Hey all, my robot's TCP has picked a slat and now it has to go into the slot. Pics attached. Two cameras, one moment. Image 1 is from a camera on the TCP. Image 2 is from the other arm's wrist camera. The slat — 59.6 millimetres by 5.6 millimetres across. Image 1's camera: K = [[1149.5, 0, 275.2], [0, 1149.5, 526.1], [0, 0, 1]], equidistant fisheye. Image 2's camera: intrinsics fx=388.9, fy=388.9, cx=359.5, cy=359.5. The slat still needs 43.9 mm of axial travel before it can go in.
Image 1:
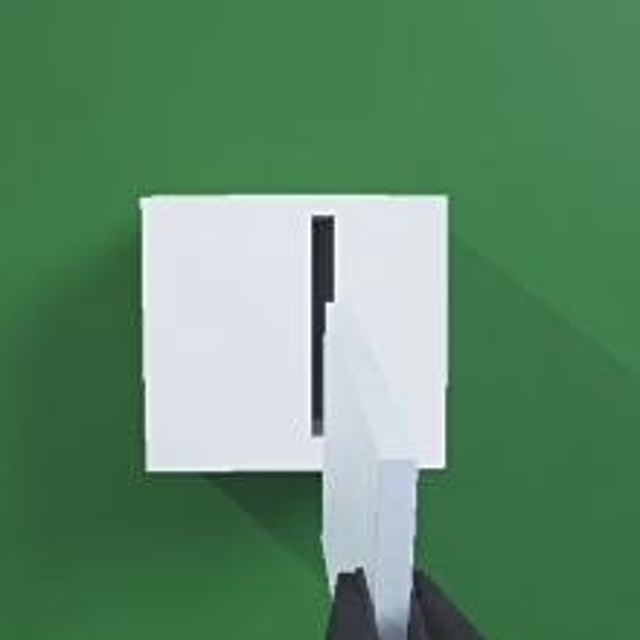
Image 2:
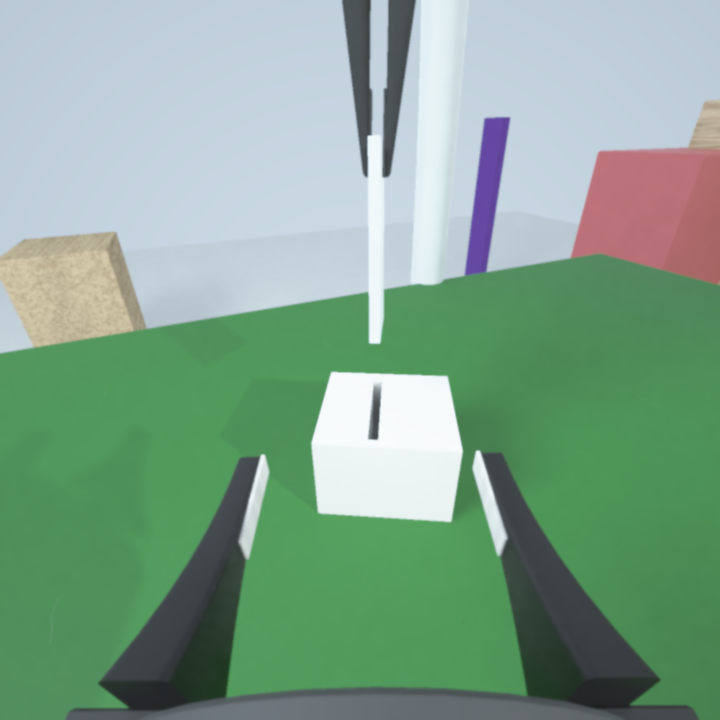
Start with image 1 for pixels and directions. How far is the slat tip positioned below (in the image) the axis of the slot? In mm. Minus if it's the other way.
21
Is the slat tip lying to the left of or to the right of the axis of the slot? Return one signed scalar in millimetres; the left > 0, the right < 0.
-1
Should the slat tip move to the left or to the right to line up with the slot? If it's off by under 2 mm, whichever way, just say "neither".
neither
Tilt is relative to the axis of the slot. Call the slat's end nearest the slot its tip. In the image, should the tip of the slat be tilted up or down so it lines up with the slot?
down
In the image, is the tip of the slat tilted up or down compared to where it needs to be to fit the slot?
up
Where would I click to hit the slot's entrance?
(323, 326)
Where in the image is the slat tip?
(335, 425)
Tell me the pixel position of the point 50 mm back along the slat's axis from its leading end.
(357, 510)
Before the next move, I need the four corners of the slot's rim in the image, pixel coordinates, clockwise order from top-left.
(310, 215), (334, 215), (335, 437), (311, 437)
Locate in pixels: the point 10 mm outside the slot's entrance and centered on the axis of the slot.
(325, 328)
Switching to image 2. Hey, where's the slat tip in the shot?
(377, 329)
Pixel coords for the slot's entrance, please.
(375, 407)
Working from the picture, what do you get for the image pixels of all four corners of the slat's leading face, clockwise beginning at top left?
(375, 318), (383, 318), (379, 343), (369, 343)
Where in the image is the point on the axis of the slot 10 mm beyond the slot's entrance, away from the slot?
(375, 394)
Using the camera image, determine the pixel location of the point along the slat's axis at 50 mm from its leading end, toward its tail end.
(377, 245)
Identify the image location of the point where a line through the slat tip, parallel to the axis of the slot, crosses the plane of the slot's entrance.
(376, 388)
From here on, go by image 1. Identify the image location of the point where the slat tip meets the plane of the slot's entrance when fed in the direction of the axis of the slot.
(324, 403)
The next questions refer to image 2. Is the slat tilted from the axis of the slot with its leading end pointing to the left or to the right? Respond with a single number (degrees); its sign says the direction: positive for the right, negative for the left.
1
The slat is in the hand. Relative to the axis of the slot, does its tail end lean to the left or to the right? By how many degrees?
left, 1°
